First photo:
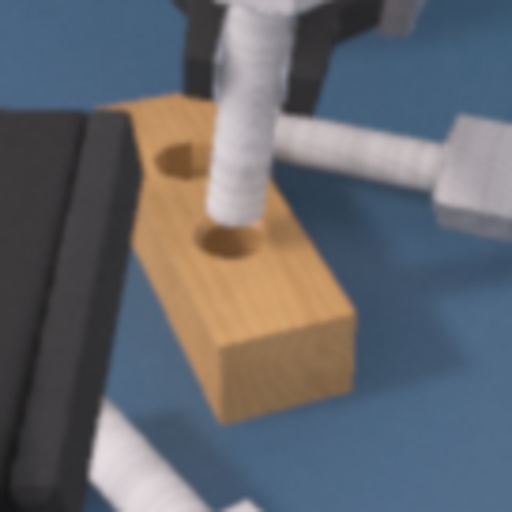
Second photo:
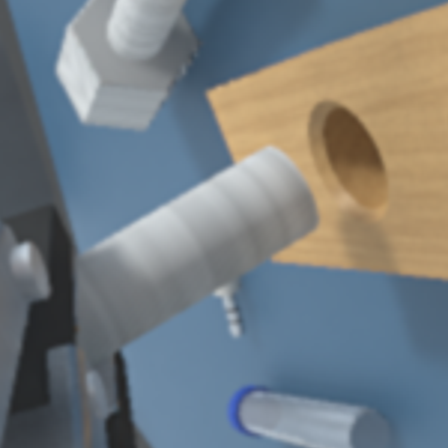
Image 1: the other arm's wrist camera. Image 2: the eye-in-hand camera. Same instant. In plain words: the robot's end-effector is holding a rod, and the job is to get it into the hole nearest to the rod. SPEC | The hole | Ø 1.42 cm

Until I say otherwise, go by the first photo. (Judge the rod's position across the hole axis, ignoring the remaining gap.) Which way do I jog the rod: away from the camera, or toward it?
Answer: away

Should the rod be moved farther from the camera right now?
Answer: Yes

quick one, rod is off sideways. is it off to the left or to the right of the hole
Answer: to the right

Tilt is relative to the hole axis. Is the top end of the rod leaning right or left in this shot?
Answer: Right.
